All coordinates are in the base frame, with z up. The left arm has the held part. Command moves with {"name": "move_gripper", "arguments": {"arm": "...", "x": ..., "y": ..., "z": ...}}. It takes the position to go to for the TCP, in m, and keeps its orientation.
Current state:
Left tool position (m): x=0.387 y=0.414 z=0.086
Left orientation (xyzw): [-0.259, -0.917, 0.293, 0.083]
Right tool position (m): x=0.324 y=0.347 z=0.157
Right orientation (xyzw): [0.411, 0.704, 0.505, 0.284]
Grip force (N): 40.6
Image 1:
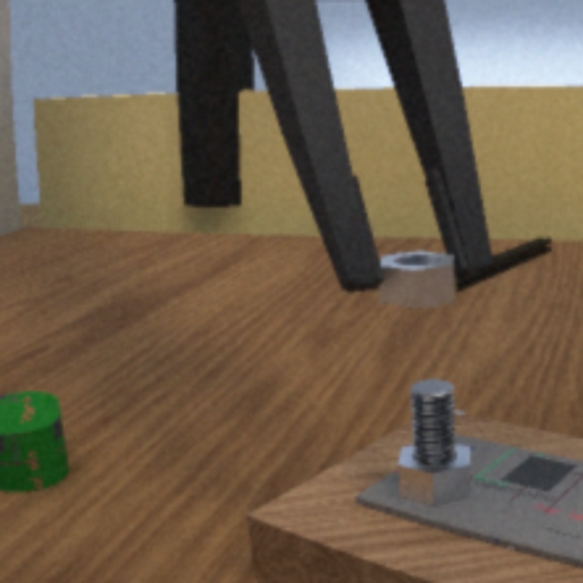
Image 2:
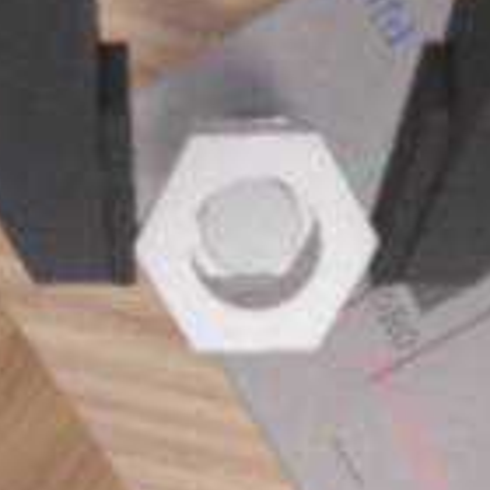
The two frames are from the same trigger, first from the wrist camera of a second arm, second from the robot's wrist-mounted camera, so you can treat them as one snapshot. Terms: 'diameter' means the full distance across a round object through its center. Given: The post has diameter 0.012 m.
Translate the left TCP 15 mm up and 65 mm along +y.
{"name": "move_gripper", "arguments": {"arm": "left", "x": 0.387, "y": 0.479, "z": 0.101}}
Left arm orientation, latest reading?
[-0.259, -0.917, 0.293, 0.083]
